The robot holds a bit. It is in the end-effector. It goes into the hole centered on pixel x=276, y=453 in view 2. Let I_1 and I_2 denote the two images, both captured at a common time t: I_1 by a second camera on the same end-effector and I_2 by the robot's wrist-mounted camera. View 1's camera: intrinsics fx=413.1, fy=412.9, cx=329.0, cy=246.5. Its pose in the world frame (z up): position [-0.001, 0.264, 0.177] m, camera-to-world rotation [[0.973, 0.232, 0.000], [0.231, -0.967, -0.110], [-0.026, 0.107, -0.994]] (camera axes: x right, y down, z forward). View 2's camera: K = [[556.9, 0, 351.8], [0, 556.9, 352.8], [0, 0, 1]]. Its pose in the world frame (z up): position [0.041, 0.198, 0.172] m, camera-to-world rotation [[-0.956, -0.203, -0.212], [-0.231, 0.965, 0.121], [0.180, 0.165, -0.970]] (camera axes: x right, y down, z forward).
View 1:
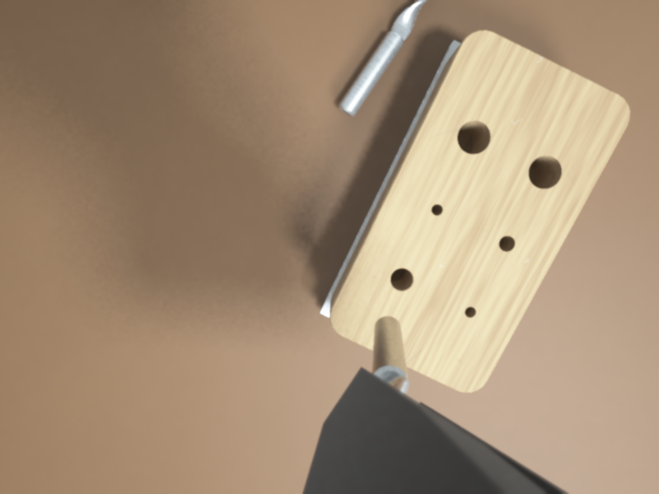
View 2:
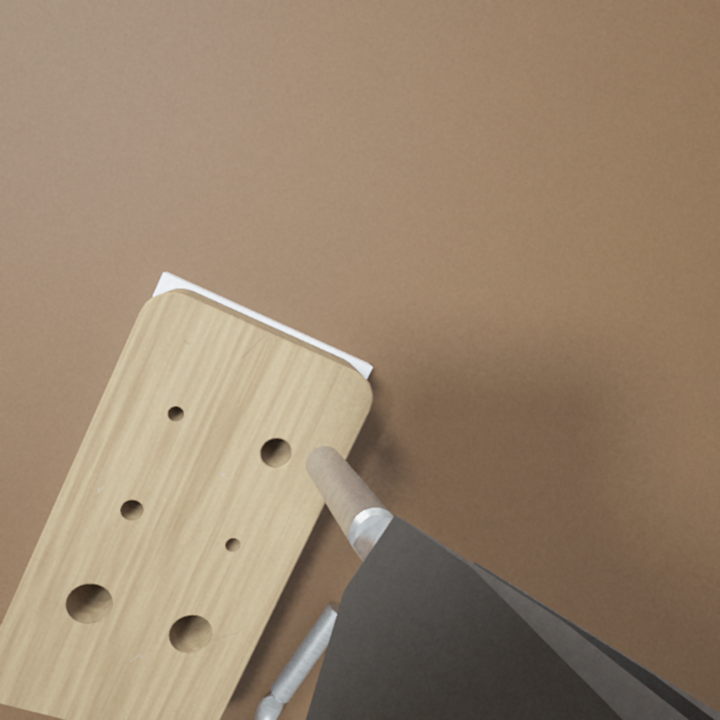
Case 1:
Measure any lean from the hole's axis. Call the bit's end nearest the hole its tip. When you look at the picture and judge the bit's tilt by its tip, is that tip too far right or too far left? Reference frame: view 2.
The tip is too far left.
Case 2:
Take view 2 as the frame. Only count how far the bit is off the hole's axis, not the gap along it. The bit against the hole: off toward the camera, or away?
toward the camera
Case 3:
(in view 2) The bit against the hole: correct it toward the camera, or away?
away
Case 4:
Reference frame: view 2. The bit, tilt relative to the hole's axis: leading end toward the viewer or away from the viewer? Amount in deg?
away, 1°
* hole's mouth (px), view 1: [401, 279]
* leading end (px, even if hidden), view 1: [387, 327]
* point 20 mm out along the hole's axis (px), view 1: [412, 292]
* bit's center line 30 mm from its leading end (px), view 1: [389, 378]
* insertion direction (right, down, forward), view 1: [0.03, -0.11, 0.99]
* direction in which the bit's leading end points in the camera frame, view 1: [0.12, -0.14, 0.98]
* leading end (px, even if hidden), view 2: [323, 462]
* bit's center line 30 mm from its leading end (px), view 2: [369, 526]
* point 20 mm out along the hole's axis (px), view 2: [280, 485]
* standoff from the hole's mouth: 29.1 mm
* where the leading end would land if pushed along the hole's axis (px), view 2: [307, 421]
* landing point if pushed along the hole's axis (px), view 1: [377, 302]
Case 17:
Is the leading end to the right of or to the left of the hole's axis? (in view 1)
left
